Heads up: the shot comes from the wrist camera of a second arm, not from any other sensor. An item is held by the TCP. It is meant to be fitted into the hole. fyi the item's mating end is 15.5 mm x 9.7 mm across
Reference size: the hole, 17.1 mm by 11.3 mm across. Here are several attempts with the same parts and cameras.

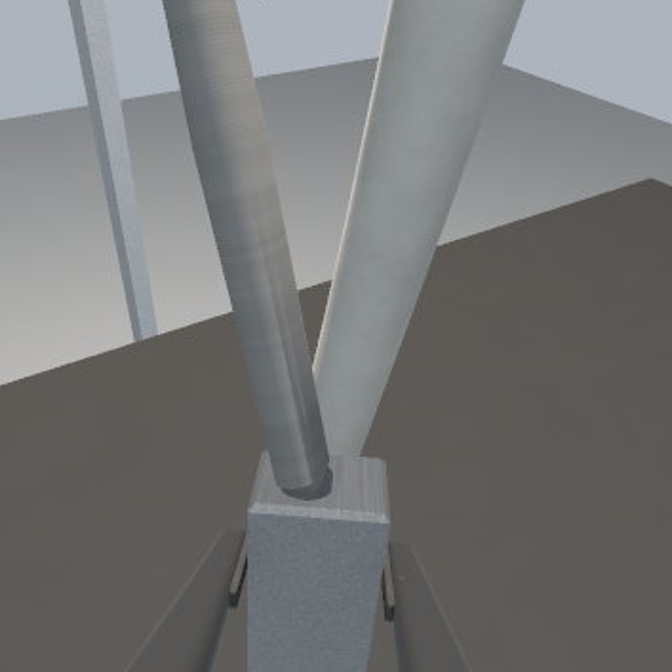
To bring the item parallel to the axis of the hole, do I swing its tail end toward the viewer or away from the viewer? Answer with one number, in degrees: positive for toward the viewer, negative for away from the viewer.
2.2
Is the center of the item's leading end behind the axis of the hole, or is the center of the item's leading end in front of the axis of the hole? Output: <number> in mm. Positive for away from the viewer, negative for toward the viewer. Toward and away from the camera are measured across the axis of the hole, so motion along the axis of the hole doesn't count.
-4.7
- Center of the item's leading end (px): [306, 486]

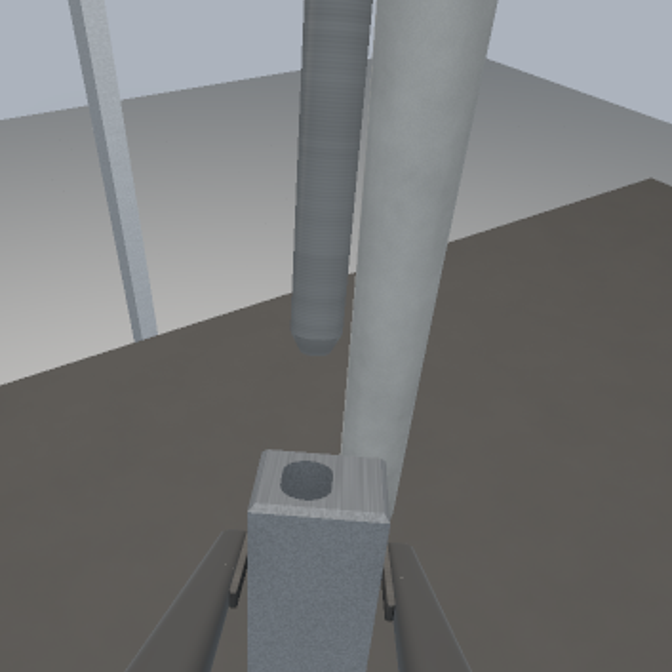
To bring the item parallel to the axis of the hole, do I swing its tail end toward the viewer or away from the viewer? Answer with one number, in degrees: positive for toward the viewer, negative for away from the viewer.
0.0
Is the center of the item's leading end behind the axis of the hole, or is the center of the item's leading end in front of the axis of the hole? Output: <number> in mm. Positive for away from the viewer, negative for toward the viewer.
0.0
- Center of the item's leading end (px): [315, 347]

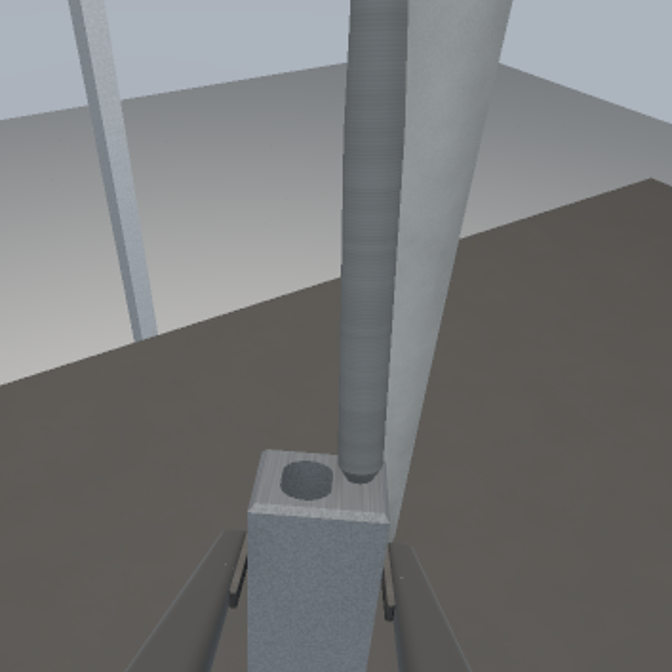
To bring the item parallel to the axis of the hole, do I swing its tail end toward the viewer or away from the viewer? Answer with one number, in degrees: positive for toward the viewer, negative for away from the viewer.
0.0
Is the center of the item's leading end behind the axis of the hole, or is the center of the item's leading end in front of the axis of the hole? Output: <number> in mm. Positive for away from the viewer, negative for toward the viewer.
2.8
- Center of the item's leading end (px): [359, 473]

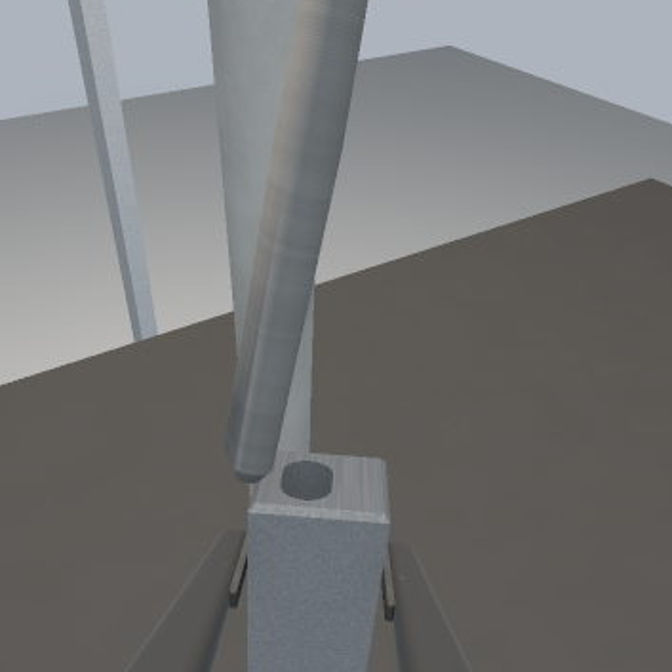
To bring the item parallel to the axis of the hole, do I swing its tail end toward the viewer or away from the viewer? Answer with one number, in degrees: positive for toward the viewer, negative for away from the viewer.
-0.3
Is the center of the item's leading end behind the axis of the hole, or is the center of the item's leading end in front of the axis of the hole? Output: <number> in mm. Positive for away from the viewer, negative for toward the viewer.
1.0
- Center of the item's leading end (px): [245, 472]
